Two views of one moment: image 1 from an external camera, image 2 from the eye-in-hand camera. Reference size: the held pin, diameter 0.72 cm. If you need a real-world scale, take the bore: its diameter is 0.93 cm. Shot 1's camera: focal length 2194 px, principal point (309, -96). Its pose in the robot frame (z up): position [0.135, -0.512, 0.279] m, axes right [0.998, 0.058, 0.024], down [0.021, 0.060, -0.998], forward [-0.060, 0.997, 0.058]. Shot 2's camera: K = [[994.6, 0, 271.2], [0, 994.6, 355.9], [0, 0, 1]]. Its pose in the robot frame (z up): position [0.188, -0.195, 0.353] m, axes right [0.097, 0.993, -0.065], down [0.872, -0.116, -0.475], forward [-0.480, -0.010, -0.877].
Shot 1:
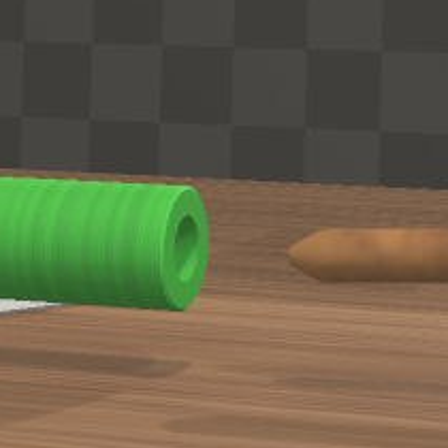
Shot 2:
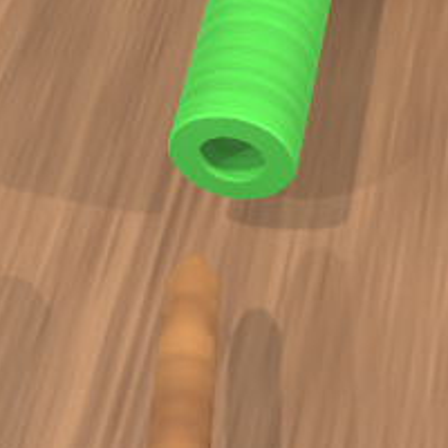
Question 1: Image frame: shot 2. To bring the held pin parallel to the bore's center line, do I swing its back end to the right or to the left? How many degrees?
left, 7 degrees
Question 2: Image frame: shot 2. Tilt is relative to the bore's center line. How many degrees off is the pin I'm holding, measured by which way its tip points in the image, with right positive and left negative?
-7°
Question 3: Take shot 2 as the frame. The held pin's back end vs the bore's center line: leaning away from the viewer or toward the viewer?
toward
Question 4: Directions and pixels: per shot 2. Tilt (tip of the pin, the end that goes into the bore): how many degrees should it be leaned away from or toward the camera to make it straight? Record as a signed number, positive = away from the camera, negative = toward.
-4°
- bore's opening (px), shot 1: (186, 248)
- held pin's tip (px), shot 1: (290, 256)
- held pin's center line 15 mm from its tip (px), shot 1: (397, 256)
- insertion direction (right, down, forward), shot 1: [-0.95, 0.00, 0.32]
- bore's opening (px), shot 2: (231, 160)
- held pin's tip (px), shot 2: (195, 258)
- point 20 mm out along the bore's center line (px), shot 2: (201, 284)
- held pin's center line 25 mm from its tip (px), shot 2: (180, 434)
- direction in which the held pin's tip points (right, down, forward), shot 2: [0.03, -0.86, 0.51]
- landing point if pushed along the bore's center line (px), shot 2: (219, 159)
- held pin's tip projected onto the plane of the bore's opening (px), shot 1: (182, 249)
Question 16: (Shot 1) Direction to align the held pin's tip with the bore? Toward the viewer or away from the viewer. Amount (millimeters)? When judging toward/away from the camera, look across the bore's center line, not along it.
away, 1.6 mm
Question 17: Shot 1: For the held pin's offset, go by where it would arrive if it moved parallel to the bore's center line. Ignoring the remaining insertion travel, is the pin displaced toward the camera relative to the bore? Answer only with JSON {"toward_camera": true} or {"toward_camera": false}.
{"toward_camera": true}
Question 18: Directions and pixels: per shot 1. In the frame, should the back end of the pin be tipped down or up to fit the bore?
down
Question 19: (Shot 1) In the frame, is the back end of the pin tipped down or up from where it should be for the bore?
up
